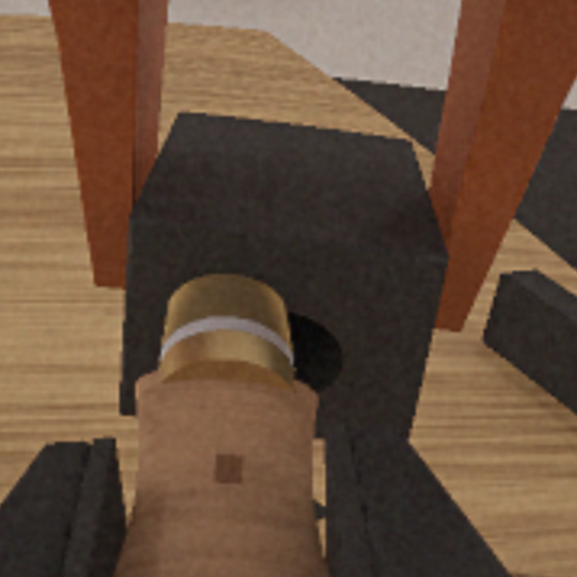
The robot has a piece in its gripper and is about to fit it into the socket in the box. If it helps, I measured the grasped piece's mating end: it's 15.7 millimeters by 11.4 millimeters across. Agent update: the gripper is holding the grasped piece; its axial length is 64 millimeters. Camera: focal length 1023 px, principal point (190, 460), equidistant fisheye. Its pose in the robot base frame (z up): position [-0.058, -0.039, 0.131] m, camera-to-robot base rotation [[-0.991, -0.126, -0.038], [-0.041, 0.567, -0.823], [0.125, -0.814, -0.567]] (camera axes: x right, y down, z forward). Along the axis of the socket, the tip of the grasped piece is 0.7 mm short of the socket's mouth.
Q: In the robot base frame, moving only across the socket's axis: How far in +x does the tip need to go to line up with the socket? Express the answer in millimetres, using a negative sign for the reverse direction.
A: -7

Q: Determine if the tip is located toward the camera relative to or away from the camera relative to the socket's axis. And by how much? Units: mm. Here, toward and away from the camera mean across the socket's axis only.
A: Toward, 6 mm

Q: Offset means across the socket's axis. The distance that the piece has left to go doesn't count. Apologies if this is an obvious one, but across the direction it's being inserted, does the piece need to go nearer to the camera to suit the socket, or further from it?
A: further

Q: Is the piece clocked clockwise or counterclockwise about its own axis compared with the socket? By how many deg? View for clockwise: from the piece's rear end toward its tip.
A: Counterclockwise, 1.2 deg

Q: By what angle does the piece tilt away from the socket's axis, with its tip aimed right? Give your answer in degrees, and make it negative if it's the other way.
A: -3.8

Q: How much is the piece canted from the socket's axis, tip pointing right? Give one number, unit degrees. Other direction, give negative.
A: -3.8

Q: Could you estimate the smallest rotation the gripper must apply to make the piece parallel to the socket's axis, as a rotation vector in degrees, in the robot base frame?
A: [-3, 0, -4]

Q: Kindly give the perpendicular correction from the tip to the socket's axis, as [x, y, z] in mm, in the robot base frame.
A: [-7.5, 0.5, -5.6]

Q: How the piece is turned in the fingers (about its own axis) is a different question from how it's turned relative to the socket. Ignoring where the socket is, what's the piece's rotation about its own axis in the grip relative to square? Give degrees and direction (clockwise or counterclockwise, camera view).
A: 8.4° clockwise

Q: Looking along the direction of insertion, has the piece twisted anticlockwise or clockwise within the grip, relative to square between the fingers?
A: clockwise

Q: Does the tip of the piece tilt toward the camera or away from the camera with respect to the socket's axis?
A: Away

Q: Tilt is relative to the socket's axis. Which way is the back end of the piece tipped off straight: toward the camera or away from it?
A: The back end is tipped toward the camera.

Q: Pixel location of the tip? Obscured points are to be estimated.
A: (227, 312)

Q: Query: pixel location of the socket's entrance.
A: (276, 356)

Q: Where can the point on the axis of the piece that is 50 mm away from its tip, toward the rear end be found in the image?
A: (224, 538)

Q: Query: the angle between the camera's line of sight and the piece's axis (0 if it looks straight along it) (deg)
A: 23.5 deg

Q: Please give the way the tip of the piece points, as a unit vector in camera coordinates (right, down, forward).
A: [0.04, -0.53, 0.85]

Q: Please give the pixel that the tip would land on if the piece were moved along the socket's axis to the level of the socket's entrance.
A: (227, 310)

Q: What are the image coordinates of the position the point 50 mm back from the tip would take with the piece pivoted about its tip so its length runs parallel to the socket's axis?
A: (185, 553)

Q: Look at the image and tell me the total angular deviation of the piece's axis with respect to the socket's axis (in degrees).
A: 4.6 deg
